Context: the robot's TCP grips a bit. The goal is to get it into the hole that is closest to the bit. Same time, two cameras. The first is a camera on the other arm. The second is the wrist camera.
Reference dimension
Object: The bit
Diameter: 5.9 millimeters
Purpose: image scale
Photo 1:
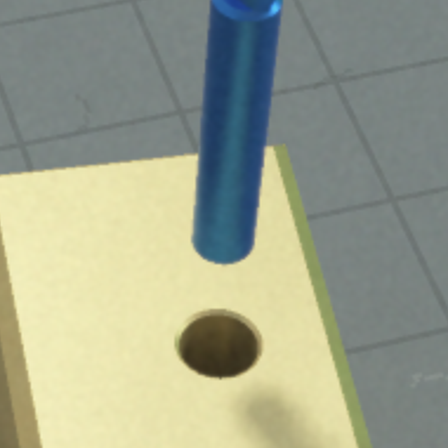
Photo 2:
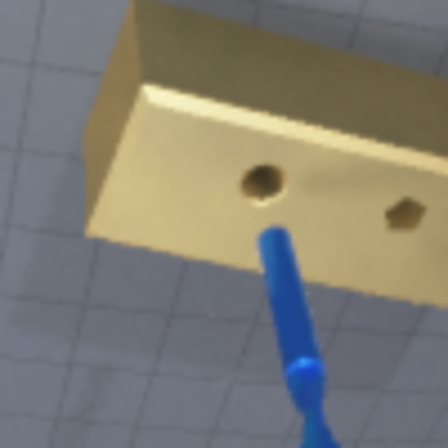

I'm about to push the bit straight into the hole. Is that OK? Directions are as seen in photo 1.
Yes. It's lined up and straight, so guide it straight in.
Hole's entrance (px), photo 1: [218, 343]
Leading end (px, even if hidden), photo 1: [222, 244]
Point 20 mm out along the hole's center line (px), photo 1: [232, 205]
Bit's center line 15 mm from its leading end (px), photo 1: [233, 130]
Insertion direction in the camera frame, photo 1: [-0.04, 0.54, 0.84]
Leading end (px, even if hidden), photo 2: [273, 237]
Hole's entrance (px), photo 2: [264, 184]
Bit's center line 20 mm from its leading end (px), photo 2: [293, 321]
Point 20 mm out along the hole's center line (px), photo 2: [282, 258]
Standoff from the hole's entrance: 14.3 mm
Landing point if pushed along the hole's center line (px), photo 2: [260, 186]
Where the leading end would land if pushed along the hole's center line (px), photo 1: [212, 340]
